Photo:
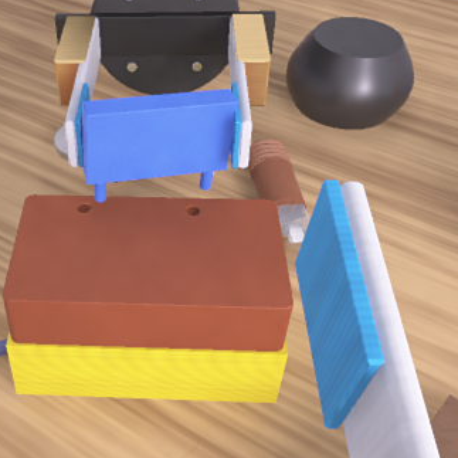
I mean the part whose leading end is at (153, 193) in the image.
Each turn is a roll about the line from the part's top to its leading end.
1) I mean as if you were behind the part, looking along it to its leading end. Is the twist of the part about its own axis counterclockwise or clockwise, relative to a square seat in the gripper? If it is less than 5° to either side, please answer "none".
Counterclockwise
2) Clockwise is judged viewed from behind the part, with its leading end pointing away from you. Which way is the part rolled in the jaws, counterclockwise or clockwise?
Counterclockwise
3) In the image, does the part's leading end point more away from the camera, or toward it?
Away
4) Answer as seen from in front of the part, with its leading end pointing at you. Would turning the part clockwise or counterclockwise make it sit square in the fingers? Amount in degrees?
Counterclockwise, 16°
